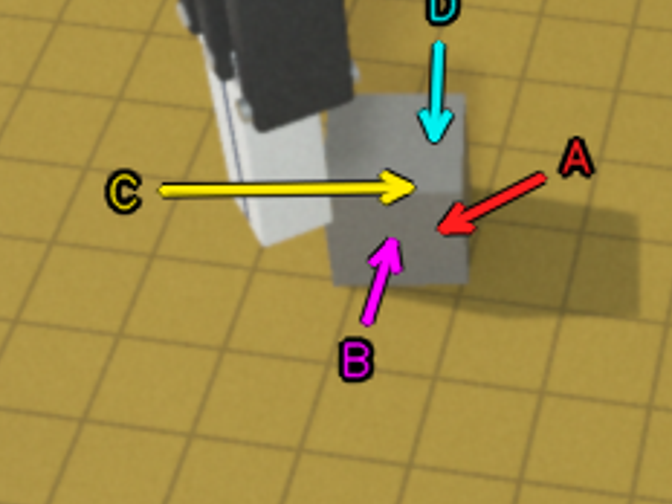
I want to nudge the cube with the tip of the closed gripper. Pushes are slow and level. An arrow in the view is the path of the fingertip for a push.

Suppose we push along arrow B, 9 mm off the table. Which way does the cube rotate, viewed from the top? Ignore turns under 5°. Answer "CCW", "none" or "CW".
none
